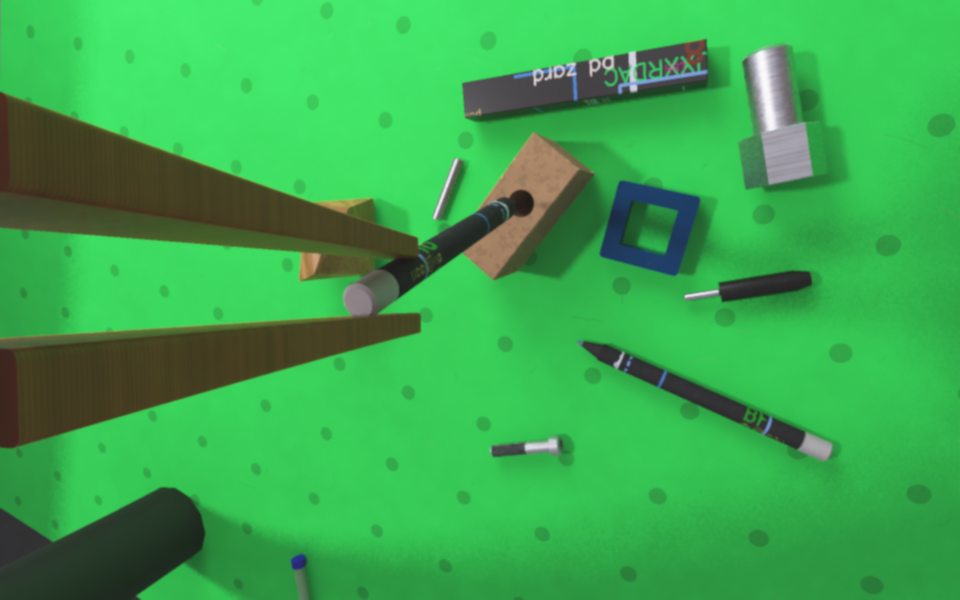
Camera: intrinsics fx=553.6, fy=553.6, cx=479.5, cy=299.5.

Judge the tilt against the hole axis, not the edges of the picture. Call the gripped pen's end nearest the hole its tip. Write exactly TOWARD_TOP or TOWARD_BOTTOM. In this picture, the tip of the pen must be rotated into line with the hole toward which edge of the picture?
TOWARD_BOTTOM
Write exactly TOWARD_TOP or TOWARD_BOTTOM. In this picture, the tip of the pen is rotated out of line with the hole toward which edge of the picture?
TOWARD_TOP
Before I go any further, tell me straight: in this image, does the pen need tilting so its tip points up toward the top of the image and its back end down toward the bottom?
No
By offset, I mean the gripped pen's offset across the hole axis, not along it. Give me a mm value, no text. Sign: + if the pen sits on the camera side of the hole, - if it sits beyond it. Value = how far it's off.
1
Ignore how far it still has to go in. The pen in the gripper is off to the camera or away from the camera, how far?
To the camera, 1 mm.
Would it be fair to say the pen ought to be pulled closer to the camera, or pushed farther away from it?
pushed
